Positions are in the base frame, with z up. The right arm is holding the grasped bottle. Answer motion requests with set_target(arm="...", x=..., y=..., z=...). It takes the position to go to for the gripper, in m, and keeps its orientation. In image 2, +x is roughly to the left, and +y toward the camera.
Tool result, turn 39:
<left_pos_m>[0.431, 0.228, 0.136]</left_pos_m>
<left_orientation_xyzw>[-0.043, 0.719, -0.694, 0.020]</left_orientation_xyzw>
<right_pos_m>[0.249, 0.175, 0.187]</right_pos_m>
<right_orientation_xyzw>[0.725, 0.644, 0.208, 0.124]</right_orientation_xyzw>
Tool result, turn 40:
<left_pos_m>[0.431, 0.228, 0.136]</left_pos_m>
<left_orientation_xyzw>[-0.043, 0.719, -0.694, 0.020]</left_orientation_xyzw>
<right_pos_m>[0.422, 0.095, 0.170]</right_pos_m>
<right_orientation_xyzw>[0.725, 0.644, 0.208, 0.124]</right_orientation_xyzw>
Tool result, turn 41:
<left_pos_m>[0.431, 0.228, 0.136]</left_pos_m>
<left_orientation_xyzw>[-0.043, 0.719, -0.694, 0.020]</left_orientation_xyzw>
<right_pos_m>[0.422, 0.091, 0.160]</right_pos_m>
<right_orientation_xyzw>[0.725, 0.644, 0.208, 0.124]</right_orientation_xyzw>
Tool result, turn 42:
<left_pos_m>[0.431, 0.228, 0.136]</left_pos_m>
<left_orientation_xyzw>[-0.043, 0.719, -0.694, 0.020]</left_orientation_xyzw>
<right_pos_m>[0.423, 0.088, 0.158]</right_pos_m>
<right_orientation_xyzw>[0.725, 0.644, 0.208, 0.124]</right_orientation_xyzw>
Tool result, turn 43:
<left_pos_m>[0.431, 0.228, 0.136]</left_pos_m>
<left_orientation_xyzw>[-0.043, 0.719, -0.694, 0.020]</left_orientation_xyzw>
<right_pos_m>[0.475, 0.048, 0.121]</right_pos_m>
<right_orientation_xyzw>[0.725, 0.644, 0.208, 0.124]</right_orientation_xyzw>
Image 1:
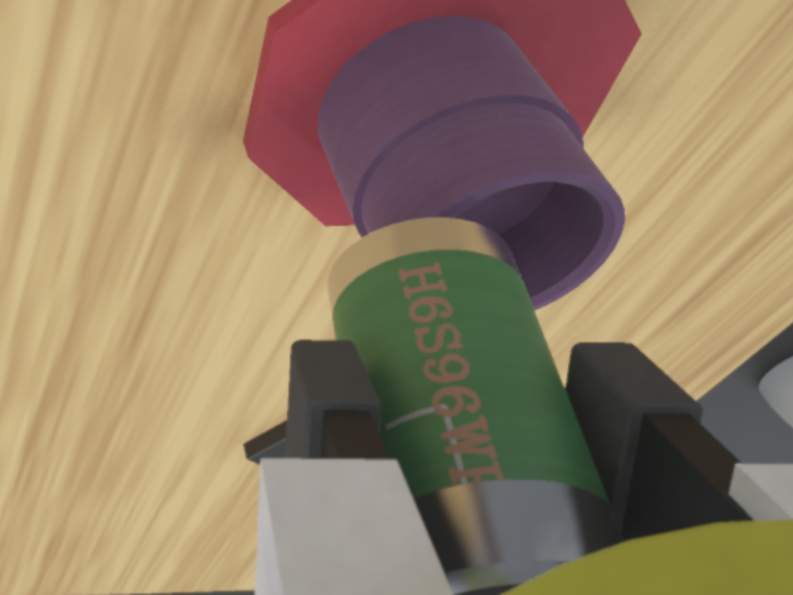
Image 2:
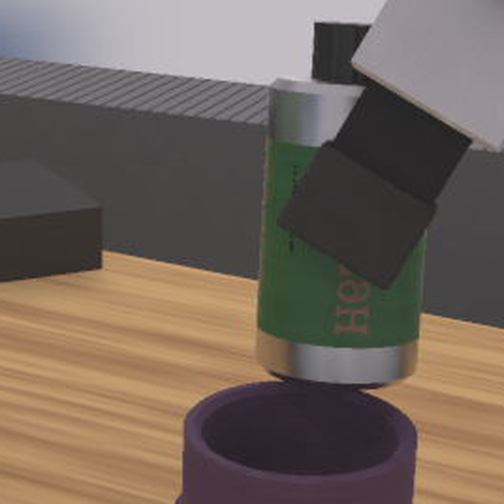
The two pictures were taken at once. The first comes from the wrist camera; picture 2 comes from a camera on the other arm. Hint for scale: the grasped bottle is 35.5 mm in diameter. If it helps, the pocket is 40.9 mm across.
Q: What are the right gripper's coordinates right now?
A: [0.475, 0.048, 0.121]

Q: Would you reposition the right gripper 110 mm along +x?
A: set_target(arm="right", x=0.585, y=0.048, z=0.121)
